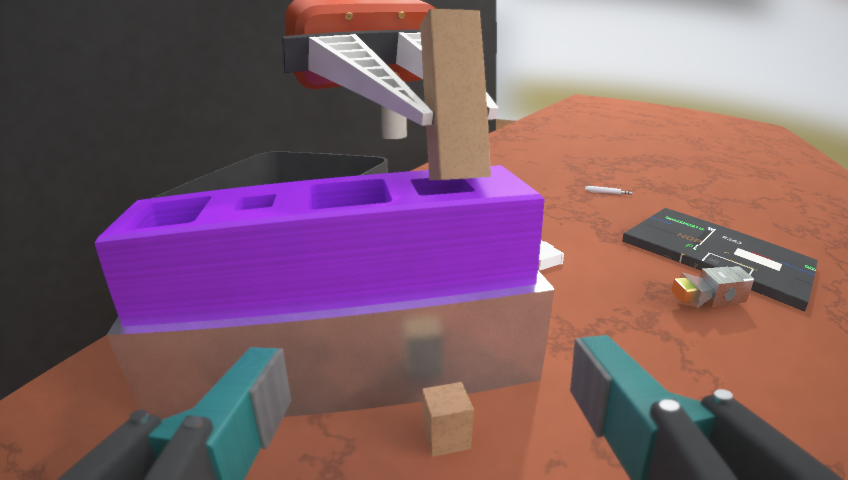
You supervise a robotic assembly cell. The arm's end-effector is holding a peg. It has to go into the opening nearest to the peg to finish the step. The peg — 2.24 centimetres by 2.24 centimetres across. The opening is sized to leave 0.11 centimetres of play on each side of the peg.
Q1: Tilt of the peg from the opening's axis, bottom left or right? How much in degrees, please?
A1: 3.1 deg right
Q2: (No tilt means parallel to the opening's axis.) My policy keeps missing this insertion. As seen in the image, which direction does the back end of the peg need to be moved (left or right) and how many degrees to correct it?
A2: Right, 3.1 degrees
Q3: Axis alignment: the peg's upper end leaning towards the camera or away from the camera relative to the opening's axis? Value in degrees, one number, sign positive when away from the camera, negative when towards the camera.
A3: +16.0
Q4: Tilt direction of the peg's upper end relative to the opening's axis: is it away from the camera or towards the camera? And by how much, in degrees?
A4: 16.0 deg away
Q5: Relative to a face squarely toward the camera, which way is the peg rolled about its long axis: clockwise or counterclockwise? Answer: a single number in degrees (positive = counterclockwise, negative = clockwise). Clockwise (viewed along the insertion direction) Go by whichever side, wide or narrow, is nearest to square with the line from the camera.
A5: +15.6
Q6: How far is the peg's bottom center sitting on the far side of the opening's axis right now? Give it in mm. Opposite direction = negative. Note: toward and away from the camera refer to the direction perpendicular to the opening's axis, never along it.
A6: -1.4
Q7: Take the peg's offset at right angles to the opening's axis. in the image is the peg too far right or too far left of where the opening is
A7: too far right
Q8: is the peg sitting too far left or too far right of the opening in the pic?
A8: too far right
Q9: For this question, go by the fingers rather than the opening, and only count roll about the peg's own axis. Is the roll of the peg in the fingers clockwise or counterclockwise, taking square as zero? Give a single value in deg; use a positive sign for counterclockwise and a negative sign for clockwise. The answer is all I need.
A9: -13.5
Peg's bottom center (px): x=459, y=178
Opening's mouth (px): x=441, y=185
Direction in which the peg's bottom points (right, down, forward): [0.06, 0.99, 0.14]
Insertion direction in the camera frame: [0.02, 0.91, 0.41]
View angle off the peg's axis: 89.4 deg
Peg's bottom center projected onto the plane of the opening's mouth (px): x=459, y=186
